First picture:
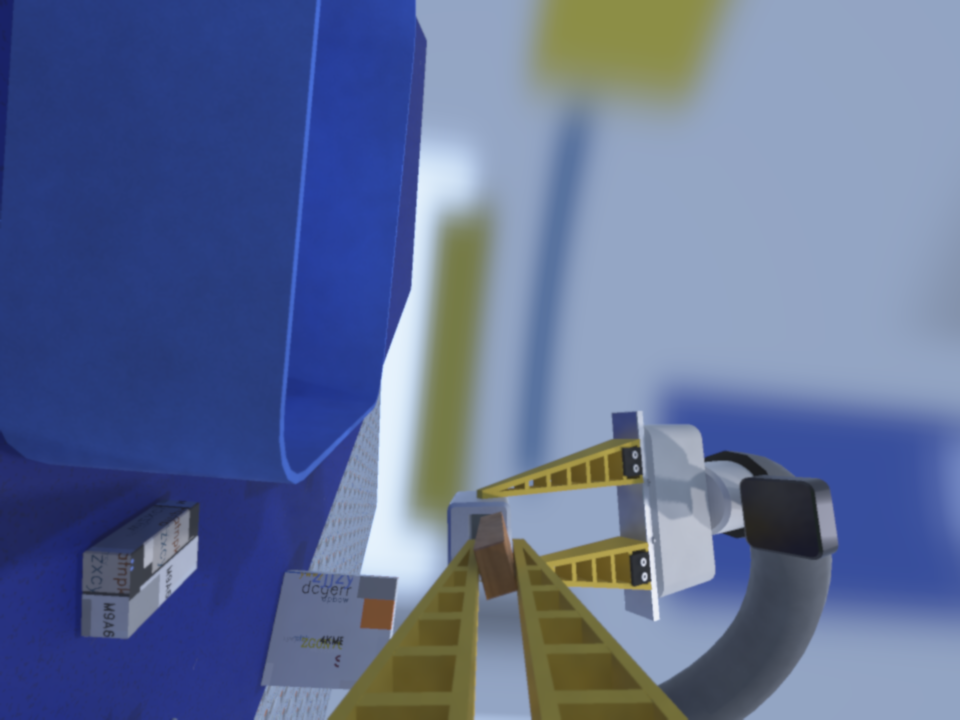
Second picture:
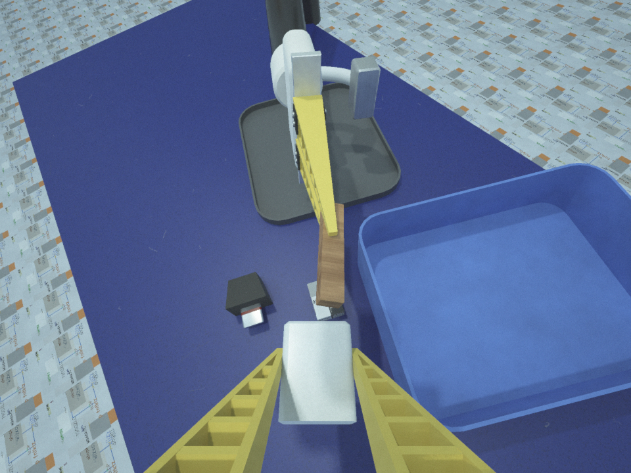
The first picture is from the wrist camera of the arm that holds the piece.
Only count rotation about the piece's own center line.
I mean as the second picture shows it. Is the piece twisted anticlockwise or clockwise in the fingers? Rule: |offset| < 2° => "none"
clockwise

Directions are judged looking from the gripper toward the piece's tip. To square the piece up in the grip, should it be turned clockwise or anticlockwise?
clockwise

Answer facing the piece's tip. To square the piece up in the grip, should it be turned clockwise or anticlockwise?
anticlockwise

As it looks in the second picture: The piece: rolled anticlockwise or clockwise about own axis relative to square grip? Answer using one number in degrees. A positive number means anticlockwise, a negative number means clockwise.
-15
